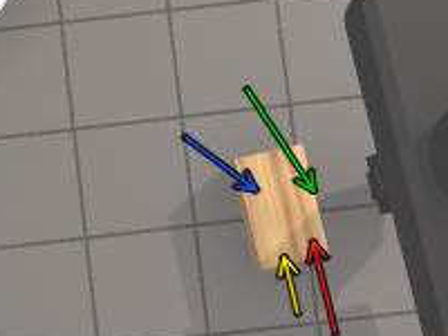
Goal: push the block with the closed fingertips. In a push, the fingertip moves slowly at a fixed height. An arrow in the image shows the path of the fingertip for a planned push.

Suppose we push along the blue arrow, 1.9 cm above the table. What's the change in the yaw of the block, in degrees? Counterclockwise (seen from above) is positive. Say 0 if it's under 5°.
-11
